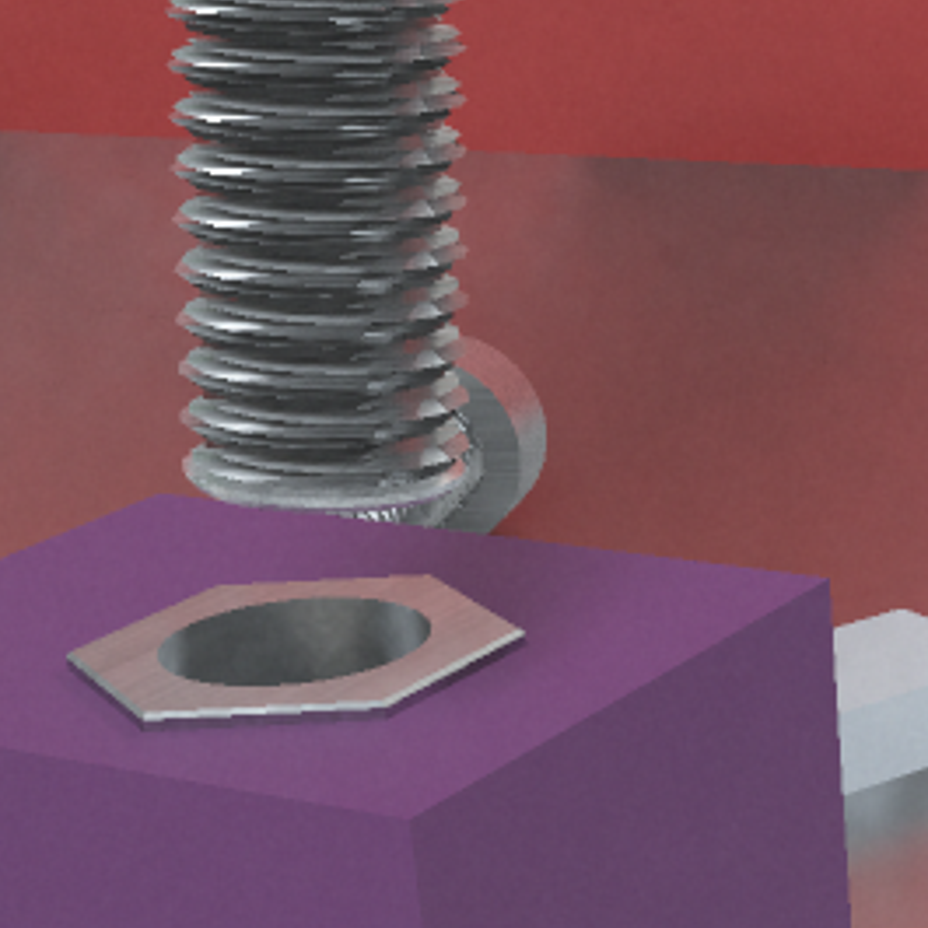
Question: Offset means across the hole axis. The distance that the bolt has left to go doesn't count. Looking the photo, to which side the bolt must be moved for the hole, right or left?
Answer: Left
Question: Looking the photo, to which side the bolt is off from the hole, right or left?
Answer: Right
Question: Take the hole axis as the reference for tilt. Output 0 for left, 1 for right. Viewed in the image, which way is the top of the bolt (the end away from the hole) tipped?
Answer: 1
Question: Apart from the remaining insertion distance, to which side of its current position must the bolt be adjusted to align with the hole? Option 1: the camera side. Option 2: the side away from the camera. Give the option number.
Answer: 2
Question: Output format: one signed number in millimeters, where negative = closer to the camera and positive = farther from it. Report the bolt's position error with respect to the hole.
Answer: -20.1
